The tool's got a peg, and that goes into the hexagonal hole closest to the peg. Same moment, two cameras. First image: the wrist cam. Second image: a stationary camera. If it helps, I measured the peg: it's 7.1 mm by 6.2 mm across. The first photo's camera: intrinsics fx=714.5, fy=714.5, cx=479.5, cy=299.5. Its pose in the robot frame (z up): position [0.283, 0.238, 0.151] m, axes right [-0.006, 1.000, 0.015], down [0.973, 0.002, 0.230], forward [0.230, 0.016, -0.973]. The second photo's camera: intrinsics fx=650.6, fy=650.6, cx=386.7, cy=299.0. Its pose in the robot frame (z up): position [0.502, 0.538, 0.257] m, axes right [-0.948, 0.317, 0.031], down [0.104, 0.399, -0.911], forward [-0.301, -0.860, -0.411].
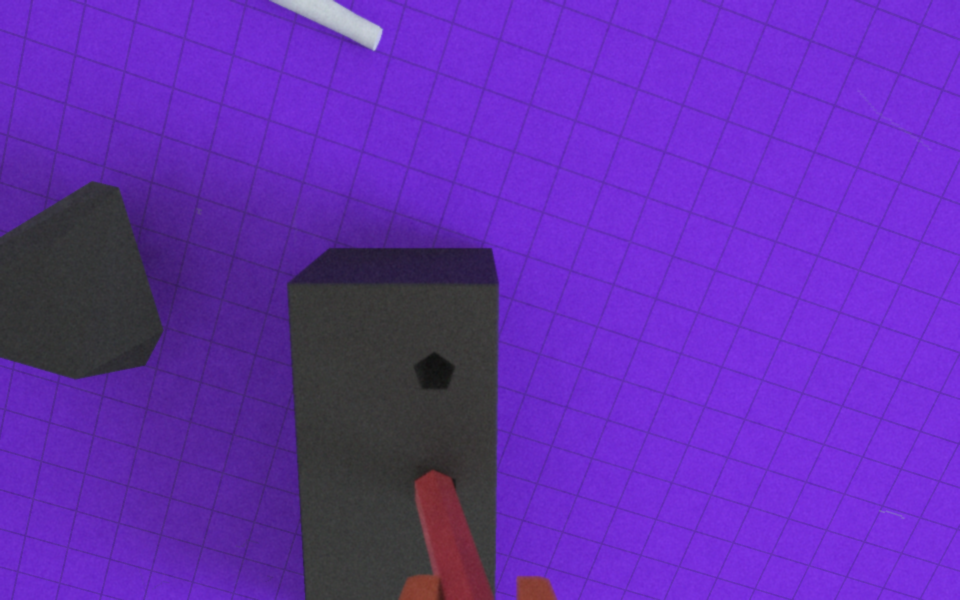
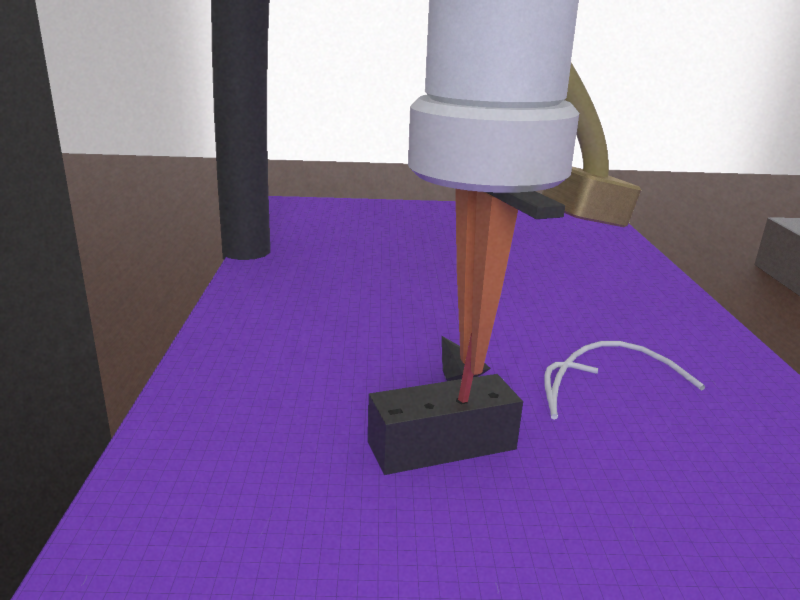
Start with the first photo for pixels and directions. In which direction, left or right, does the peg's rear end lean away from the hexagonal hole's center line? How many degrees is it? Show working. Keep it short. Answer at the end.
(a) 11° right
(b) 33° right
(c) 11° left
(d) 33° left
Tip at (432, 487)
20 mm back along its center line: (452, 554)
If it were straight, that would be at (426, 554)
The difference has a component of 26.6 px right
At about 6.83 px/mm, that's 26.6 / 6.83 = 3.9 mm
Its rear end leans asin(3.9 / 20) = 11° that way, so its tip points left
Answer: a
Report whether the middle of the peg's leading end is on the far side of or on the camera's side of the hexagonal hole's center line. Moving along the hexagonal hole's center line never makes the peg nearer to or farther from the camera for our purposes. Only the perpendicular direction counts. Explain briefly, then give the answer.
The first photo: tip at (432, 487), hexagonal hole at (435, 490)
The second photo: tip at (463, 399), hexagonal hole at (461, 400)
Let g be the gap along the axis, d the offset away from the first photo's camera, and s the offset to the right in the first photo
s ≈ -0.5 mm
In the first photo it looks -0.5 mm out along the axis: 0.47 g + 0.88 d = -0.5
In the second photo it looks 1.0 mm out along the axis: 0.84 g - 0.2 d - 0.5 s = 1.0
Solving: g = 0.7 mm, d = -0.9 mm
Answer: Camera's side
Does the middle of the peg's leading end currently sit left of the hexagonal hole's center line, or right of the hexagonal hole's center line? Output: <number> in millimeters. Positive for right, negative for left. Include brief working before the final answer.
Tip at (432, 487), hexagonal hole at (435, 490)
Gap along the axis ≈ 0.7 mm
Pushed straight in, it lands at (432, 485)
Its miss has a component of 3.1 px left
Scale that way ≈ 5.74 px/mm
Offset = 3.1 / 5.74 = 0.5 mm
Answer: -0.5
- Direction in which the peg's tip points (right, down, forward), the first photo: [-0.21, -0.24, 0.95]
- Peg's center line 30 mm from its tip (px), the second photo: (470, 362)
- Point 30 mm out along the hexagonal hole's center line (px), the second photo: (465, 358)
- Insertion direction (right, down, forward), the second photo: [-0.03, 0.91, 0.41]
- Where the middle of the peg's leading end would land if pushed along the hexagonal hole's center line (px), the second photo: (463, 400)
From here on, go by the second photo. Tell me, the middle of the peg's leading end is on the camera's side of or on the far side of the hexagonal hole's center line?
Far side
